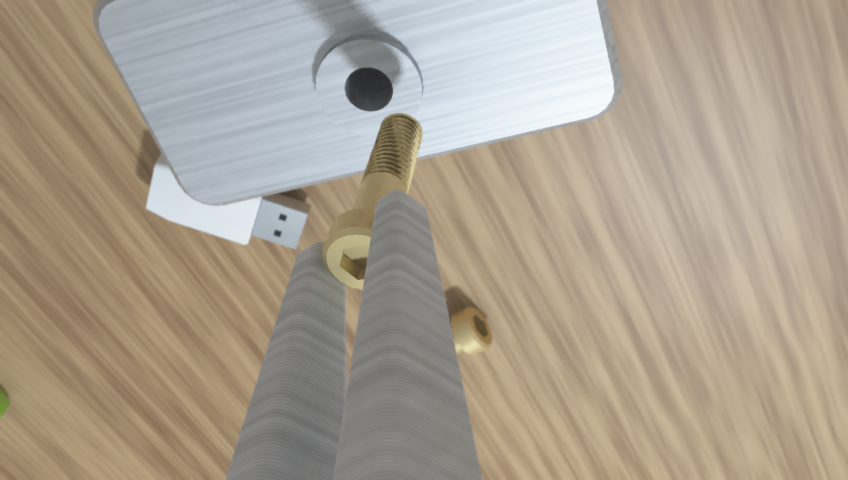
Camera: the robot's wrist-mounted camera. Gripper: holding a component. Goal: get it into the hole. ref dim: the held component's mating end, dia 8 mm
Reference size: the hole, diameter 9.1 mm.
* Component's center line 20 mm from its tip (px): [381, 196]
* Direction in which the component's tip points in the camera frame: [0.14, -0.63, 0.76]
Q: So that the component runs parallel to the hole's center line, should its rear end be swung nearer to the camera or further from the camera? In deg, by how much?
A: 4° nearer
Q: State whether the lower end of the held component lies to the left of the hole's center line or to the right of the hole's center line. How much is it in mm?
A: 8 mm right
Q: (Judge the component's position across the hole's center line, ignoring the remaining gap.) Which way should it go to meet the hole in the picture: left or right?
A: Left
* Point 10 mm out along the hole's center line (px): [361, 115]
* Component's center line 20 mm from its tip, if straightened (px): [390, 191]
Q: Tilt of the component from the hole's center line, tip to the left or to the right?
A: Right
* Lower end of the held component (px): [401, 130]
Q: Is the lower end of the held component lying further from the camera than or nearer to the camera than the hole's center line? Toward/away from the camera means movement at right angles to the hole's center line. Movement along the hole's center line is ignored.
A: Further
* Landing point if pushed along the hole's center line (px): [406, 104]
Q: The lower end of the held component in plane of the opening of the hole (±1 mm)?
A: No
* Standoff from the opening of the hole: 10 mm
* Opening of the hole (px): [368, 89]
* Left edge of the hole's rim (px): [345, 83]
